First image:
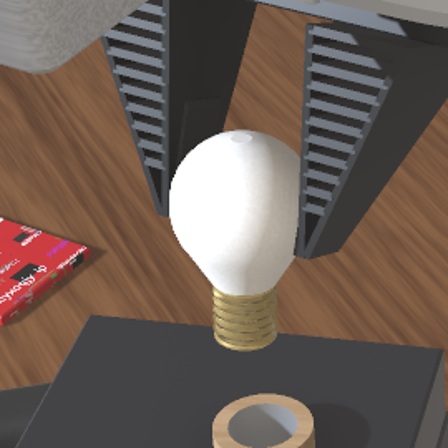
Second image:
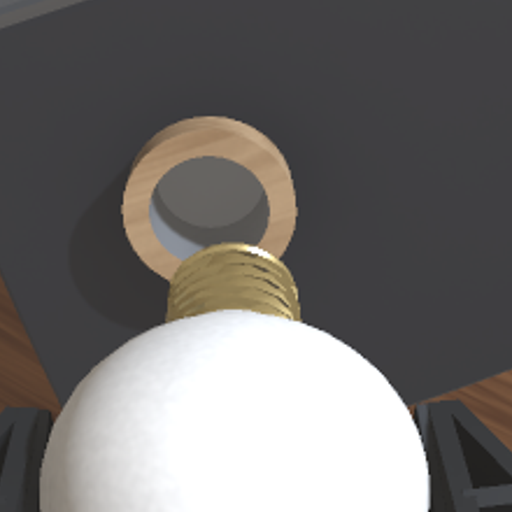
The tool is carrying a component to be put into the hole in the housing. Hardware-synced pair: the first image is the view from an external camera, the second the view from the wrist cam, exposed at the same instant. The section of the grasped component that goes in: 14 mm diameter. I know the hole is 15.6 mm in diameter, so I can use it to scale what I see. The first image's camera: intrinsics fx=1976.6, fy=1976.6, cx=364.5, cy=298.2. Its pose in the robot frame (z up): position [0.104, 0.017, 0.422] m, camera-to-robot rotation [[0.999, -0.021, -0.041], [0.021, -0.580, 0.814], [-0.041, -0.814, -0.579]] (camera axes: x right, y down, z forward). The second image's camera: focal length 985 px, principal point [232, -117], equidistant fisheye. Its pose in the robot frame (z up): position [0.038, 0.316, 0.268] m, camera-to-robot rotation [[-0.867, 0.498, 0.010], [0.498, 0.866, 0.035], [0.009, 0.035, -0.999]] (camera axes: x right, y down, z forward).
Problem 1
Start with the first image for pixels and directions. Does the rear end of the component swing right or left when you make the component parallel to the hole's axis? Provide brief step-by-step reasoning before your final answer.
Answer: Leading end at [245, 335]
30 mm back along its center line: [243, 212]
If it were straight, that would be at [234, 218]
The difference has a component of 8.9 px right
At about 4.85 px/mm, that's 8.9 / 4.85 = 1.8 mm
Its rear end leans asin(1.8 / 30) = 3° that way, so its leading end points left
=> left
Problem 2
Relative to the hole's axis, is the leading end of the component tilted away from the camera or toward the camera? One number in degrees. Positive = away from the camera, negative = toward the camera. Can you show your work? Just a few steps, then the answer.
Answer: If it were straight, the component would be seen about 54° from end-on
It's seen about 58° from end-on
Its rear end leans 58 - 54 = 4° away from the camera, so its leading end points toward the camera
=> -4
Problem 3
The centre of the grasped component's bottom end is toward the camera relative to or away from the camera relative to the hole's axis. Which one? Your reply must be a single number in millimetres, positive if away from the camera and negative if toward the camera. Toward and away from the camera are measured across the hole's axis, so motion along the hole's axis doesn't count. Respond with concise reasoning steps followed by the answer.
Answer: The first image: leading end at [245, 335], hole at [262, 425]
The second image: leading end at [232, 295], hole at [209, 212]
Let g be the gap along the axis, d the offset away from the first image's camera, and s the offset to the right in the first image
s ≈ -1.9 mm
In the first image it looks 19.6 mm out along the axis: 0.78 g + 0.63 d = 19.6
In the second image it looks 2.8 mm across the axis (right is positive): 0.63 d - 0.77 s = 2.8
Solving: g = 23.4 mm, d = 2.1 mm
=> 2.1
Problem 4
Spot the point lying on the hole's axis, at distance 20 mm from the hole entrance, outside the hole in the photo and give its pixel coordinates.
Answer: [256, 353]
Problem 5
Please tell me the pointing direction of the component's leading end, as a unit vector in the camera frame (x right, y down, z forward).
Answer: [-0.01, 0.86, 0.51]
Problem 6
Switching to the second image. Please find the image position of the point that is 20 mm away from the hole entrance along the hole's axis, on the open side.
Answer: [206, 276]
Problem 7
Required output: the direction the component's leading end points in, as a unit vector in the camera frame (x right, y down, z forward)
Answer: [0.00, -0.13, 0.99]
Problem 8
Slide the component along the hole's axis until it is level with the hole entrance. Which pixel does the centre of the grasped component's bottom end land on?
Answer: [231, 216]
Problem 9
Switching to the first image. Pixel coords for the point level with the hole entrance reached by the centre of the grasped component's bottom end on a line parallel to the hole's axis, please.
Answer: [253, 420]
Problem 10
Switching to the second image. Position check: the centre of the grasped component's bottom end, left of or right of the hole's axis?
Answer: right
